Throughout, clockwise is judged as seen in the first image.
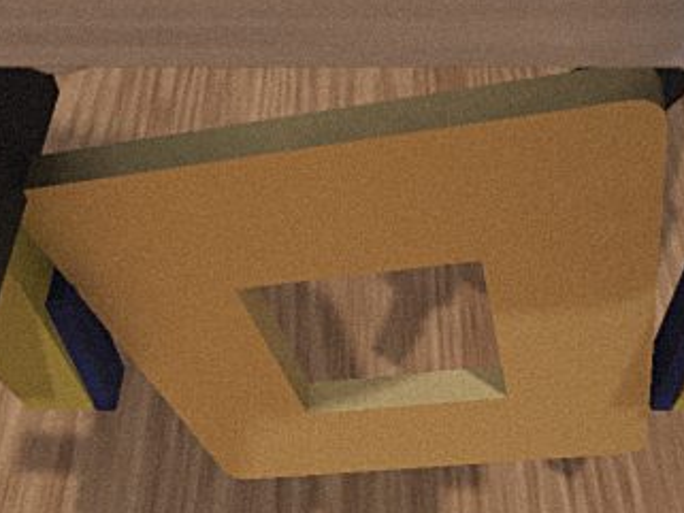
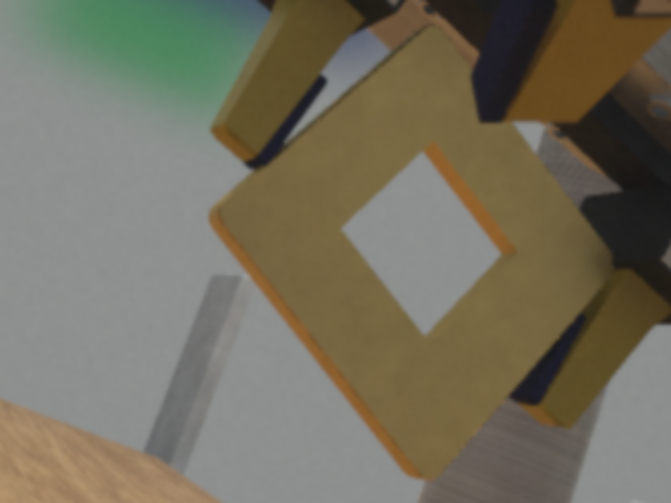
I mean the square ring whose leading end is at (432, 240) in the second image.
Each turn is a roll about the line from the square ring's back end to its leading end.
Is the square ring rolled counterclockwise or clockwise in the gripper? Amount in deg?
13° counterclockwise
